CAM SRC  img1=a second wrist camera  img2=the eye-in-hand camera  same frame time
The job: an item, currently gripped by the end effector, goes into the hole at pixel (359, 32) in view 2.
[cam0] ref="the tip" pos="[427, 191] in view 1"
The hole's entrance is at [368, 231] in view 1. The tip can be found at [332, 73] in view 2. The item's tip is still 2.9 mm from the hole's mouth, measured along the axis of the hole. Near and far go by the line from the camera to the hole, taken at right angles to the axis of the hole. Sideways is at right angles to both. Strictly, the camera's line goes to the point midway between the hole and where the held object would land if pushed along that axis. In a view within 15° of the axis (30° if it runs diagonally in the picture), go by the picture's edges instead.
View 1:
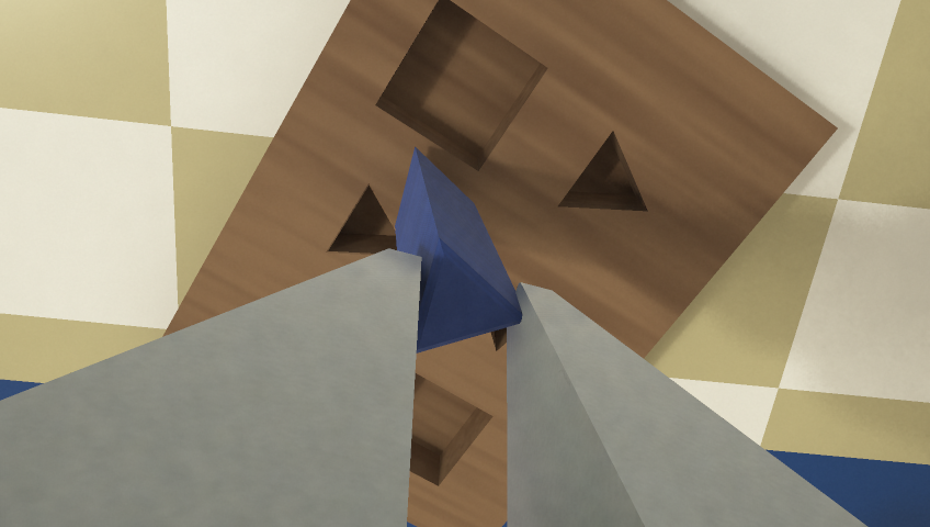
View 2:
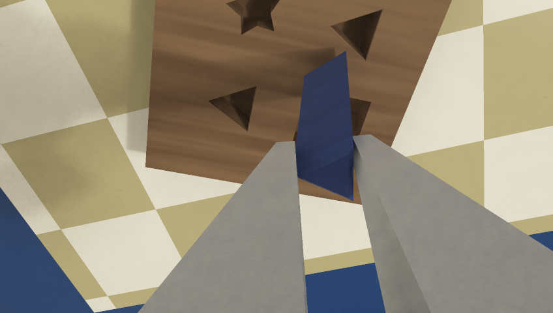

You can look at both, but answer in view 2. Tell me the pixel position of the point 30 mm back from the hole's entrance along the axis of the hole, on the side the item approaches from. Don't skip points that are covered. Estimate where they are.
[373, 59]
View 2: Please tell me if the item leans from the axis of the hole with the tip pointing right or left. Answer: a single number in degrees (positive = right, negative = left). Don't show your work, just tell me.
+6
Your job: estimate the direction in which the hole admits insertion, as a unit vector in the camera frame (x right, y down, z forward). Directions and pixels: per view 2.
[0.00, -0.53, 0.85]
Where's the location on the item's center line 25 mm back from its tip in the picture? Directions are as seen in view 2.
[332, 103]
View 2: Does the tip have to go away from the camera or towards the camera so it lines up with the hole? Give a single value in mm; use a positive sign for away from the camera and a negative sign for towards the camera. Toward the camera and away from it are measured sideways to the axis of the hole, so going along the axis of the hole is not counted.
-10
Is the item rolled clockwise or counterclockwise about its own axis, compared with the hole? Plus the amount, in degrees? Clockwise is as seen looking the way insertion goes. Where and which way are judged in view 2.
18° counterclockwise
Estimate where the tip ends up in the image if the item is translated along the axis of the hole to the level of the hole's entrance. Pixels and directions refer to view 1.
[428, 187]
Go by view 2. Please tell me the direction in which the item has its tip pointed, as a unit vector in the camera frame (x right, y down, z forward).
[0.10, -0.58, 0.81]
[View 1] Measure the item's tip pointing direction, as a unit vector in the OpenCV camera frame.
[-0.12, -0.35, 0.93]
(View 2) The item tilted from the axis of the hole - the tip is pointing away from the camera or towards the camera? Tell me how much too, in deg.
1° towards
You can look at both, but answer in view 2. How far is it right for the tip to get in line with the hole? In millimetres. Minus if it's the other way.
+15
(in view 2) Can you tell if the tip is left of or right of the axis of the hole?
Left
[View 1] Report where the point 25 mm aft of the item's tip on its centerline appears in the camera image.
[436, 223]
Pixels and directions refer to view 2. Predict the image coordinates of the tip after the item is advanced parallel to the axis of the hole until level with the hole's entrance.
[331, 70]
